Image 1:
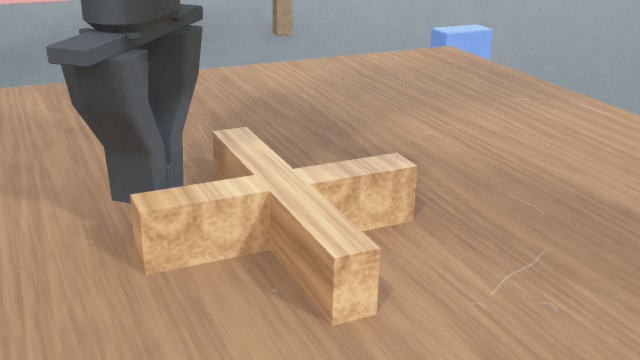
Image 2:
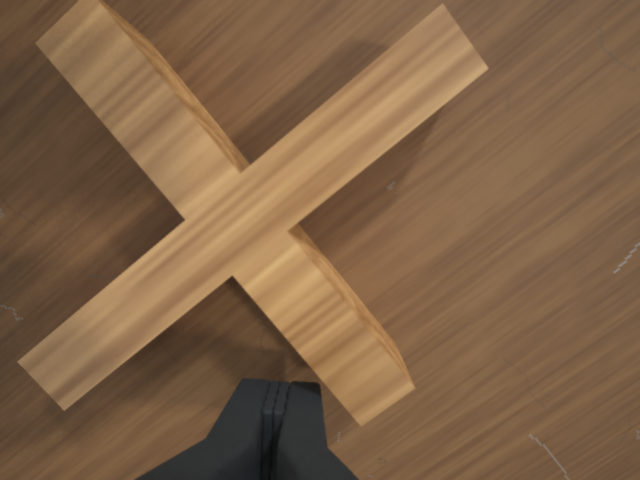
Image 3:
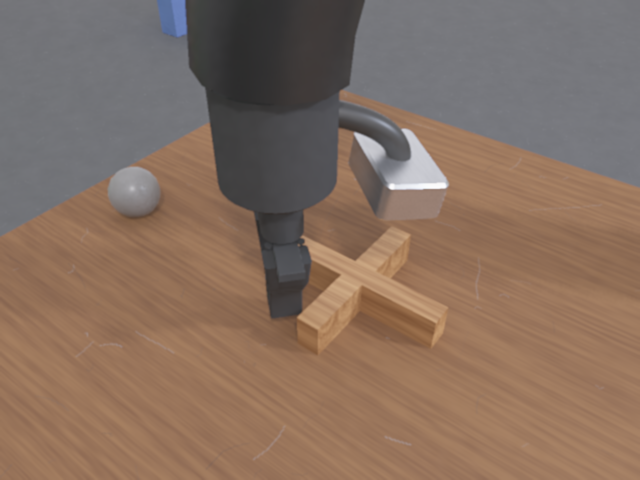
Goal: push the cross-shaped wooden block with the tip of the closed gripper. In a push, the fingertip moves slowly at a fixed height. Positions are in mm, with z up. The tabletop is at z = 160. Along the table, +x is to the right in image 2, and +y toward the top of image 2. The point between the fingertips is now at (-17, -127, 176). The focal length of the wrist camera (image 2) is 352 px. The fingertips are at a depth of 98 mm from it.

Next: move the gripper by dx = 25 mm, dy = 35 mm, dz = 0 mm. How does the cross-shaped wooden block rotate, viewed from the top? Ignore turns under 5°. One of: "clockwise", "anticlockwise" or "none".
anticlockwise
